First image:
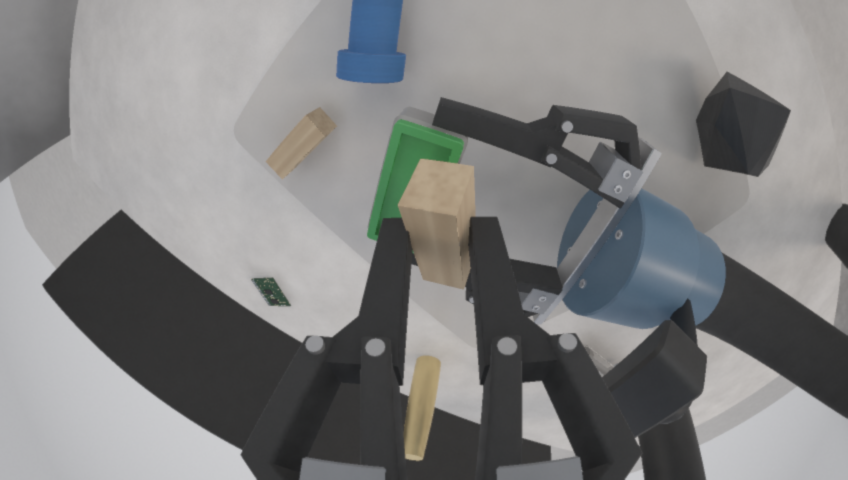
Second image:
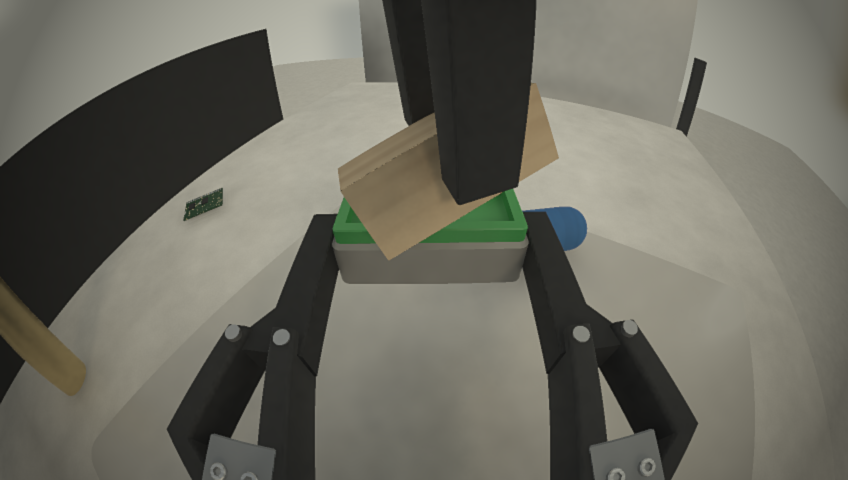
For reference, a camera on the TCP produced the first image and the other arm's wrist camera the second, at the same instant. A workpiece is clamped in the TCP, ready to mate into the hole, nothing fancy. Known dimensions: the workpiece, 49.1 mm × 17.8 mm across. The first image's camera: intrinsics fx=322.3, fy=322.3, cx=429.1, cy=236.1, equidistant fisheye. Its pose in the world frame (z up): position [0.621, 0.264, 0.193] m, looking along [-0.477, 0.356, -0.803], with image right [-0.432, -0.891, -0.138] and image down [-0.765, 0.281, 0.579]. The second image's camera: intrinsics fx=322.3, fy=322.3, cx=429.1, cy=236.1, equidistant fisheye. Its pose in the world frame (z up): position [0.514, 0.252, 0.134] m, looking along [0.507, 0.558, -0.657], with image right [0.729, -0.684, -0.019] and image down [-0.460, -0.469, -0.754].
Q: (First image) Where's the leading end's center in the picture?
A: (452, 209)

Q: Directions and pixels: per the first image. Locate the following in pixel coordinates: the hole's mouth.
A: (409, 195)

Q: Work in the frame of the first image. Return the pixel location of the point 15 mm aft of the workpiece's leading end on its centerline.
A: (440, 241)

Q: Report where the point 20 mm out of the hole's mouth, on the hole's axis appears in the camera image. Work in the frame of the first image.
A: (399, 220)

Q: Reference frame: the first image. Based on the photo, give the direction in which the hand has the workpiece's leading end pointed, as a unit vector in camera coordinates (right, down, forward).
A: [0.32, -0.81, 0.49]

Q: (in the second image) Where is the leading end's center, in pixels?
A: (464, 193)

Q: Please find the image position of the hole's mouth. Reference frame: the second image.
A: (429, 201)

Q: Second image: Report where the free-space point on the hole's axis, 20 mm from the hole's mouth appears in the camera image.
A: (429, 146)

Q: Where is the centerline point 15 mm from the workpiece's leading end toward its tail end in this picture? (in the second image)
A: (440, 143)

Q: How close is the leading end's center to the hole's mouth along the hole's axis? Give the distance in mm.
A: 14.7 mm

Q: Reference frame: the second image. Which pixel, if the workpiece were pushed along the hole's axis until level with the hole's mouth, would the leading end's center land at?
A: (461, 236)

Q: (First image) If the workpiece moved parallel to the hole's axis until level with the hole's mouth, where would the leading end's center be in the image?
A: (455, 191)

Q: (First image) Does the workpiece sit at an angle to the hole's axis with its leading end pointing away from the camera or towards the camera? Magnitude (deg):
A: Towards, 24°

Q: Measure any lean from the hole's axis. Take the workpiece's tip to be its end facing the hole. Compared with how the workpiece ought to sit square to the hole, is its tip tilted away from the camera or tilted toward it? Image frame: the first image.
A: Toward it

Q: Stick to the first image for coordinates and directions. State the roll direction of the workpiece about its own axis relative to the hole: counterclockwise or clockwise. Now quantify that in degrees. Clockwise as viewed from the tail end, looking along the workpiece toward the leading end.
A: Counterclockwise, 20°

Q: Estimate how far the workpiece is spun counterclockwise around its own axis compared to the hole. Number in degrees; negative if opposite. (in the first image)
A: 20

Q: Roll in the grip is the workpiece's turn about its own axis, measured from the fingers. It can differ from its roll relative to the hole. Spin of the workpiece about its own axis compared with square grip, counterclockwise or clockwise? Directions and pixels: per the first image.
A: Counterclockwise

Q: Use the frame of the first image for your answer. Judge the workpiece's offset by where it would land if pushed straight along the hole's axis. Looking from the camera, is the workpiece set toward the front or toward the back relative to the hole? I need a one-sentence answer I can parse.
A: It is set toward the front.

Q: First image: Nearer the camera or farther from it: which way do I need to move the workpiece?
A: Farther from it.

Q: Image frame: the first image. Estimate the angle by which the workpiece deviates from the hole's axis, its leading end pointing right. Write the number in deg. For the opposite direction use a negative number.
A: 6

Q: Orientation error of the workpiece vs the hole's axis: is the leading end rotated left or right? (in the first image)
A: Right
